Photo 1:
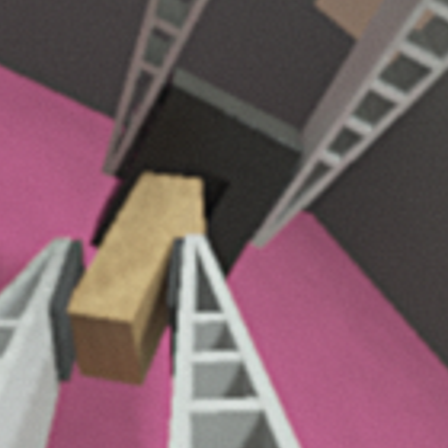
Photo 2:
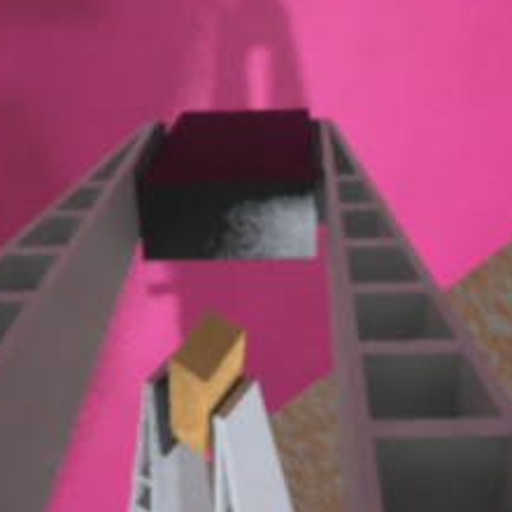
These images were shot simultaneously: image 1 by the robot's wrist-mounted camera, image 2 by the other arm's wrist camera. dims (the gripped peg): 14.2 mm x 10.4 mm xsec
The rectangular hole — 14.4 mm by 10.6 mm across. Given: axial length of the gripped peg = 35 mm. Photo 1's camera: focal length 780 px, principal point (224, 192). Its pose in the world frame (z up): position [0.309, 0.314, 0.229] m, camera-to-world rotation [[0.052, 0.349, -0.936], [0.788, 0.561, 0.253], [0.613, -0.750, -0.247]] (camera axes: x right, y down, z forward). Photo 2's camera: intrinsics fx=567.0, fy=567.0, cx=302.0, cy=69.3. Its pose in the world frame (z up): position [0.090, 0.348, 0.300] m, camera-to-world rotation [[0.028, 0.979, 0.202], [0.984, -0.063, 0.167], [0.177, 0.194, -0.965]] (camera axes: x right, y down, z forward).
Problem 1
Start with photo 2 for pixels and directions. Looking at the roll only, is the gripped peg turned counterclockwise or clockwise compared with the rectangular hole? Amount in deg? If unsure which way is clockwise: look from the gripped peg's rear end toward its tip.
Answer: Counterclockwise, 29°
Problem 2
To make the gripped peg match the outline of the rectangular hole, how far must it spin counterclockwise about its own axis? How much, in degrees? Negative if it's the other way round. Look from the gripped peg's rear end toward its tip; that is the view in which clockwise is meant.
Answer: -29
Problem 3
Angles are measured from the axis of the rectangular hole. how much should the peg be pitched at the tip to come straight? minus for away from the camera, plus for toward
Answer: -21°
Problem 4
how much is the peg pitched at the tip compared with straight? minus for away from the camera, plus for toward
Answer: +21°
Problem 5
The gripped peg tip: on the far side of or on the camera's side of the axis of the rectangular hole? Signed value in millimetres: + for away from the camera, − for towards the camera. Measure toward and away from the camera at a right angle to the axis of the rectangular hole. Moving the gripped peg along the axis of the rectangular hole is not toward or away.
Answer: -6
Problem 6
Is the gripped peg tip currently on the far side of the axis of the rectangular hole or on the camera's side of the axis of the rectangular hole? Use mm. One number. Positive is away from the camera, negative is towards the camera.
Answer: -6
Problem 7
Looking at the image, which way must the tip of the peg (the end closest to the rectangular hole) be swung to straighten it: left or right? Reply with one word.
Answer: left
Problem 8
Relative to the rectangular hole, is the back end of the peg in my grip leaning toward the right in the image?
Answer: No
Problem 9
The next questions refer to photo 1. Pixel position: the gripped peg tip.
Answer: (174, 208)
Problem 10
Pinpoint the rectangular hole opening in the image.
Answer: (194, 198)
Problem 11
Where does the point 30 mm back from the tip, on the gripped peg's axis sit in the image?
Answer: (116, 324)
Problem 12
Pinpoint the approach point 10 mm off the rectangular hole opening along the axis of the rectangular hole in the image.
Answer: (194, 216)
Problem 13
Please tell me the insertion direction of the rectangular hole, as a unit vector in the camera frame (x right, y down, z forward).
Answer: [-0.03, -0.38, 0.93]
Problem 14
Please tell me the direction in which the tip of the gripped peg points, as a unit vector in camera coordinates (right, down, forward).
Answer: [0.25, -0.58, 0.77]
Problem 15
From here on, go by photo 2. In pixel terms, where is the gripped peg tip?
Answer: (207, 344)
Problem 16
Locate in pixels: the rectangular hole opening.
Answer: (240, 207)
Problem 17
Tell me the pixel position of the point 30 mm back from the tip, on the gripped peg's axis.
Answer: (205, 409)
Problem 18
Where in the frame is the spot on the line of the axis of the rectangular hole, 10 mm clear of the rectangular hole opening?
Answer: (242, 247)
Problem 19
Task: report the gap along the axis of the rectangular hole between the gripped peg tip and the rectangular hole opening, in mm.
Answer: 29 mm
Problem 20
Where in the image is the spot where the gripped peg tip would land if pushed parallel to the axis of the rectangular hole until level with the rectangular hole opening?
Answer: (199, 225)
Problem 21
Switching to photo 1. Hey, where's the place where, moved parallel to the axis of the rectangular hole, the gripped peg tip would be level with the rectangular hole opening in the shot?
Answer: (178, 155)
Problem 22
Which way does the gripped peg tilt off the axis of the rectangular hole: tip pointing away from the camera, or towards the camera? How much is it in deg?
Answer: Towards, 16°
